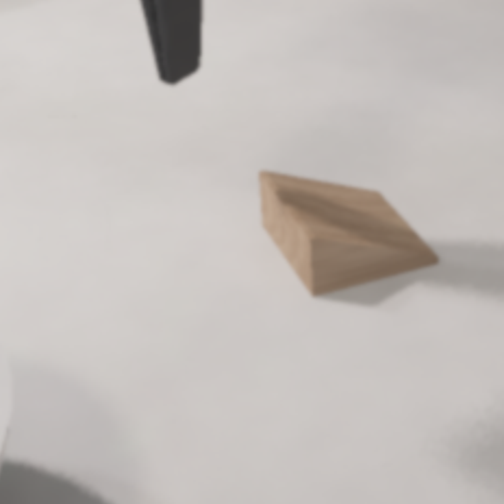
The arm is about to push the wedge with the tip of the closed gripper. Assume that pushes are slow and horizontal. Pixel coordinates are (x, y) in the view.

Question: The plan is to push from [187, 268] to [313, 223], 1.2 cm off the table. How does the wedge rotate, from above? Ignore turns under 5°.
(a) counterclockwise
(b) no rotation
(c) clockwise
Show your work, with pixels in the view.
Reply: In the view, it goes mostly right.
The center of mass is at [331, 229]. Projected to the push's height, it's at [331, 217].
The push's line passes through the center of mass.
Pushing right, through the center of mass, slides it with almost no turn.
Answer: b
